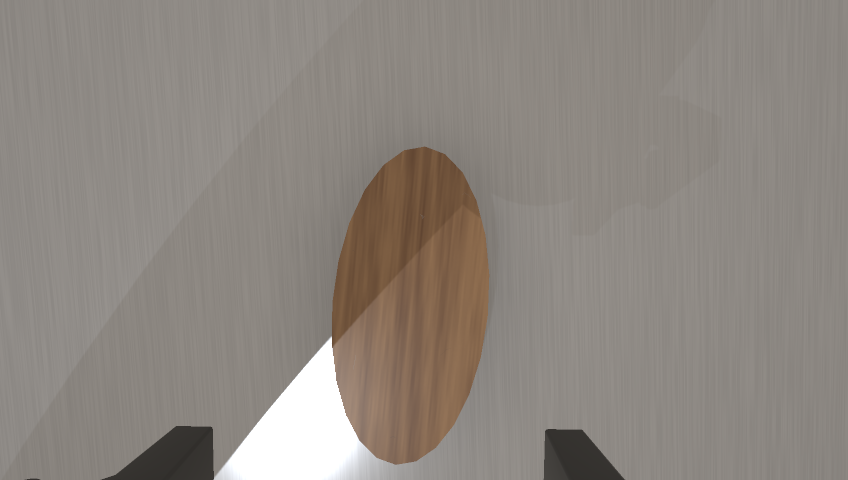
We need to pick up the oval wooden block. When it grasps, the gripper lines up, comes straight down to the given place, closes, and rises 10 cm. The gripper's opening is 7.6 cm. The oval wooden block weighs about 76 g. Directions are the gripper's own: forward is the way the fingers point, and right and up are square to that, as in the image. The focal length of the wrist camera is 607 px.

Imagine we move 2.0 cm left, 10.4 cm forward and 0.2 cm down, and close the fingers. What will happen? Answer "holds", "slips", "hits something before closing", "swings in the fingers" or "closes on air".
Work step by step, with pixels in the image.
Open fingertips: [252, 344] and [442, 346]
Their height above the table: 1.2 cm
Way in: a finger hits the oval wooden block at [466, 337].
Answer: hits something before closing

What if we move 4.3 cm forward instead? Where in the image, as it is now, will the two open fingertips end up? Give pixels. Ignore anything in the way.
[263, 390] and [516, 392]

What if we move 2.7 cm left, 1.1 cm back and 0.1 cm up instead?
[67, 469] and [425, 472]

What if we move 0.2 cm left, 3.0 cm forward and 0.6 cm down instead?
[242, 427] and [514, 429]

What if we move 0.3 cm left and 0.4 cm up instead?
[199, 436] and [531, 439]

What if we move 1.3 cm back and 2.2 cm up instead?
[188, 376] and [559, 379]

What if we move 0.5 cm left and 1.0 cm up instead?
[192, 412] and [524, 415]

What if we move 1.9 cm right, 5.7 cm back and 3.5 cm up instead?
[200, 389] and [780, 393]

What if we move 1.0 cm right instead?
[256, 454] and [587, 457]
